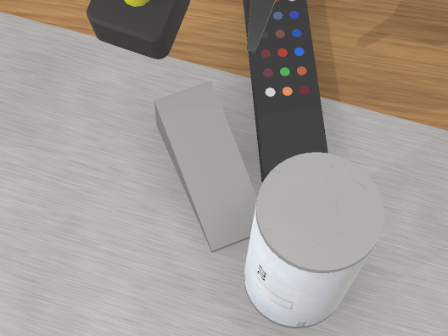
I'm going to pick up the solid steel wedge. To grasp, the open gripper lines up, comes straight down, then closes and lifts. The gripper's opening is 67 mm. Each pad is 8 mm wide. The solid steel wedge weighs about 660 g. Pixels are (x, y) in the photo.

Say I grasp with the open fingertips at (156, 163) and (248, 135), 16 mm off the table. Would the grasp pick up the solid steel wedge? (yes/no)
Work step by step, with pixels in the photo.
Way in: clear.
The fingers overlap it by 10 mm from their tips.
Width at the pads: 41 mm
Once gripped, the pads press on it head-on.
Weight: about 660 g
Center of mass: (203, 151), 1 mm horizontally from the middle of where it's gripped
The pads can hold that.
Answer: yes
